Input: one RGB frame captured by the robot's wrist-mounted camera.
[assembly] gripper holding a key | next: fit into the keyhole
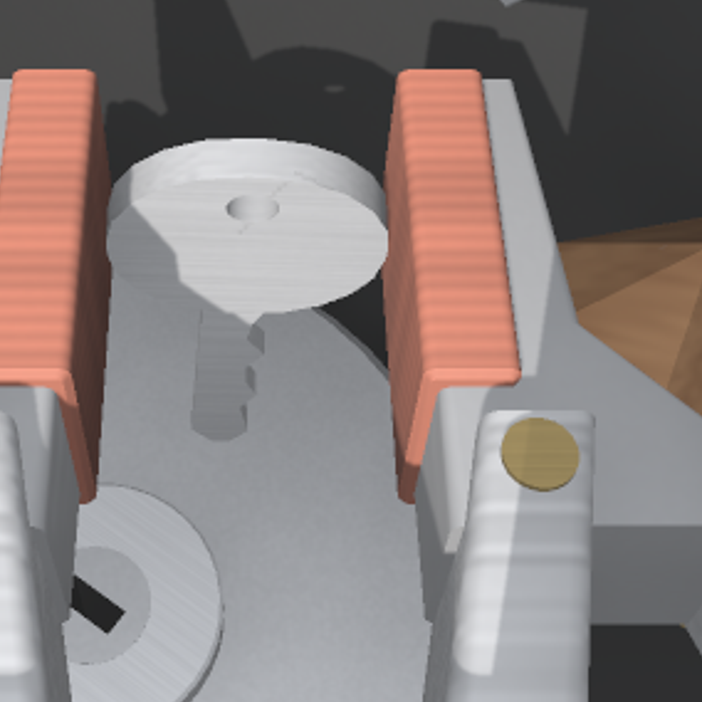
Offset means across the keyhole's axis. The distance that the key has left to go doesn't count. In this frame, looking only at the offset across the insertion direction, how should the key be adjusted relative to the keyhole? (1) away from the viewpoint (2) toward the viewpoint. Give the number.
2

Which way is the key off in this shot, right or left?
It's off to the right.

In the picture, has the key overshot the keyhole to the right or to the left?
It has overshot to the right.

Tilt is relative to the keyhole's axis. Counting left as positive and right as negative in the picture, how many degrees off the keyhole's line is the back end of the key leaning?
-3°

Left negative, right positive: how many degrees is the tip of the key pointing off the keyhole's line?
-3°

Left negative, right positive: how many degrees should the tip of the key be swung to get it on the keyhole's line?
3°

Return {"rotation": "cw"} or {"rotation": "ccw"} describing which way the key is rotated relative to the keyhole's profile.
{"rotation": "ccw"}

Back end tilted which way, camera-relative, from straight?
Toward the camera.

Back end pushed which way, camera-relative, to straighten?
Away from the camera.

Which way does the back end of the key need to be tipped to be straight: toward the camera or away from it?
The back end needs to be tipped away from the camera.
